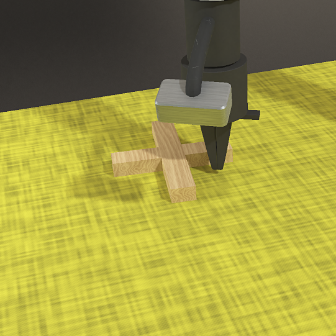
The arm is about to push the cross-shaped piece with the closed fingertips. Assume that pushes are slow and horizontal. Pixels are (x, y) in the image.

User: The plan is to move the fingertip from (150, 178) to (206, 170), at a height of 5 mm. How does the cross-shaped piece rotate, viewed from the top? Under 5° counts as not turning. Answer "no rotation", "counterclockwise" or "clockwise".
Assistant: counterclockwise
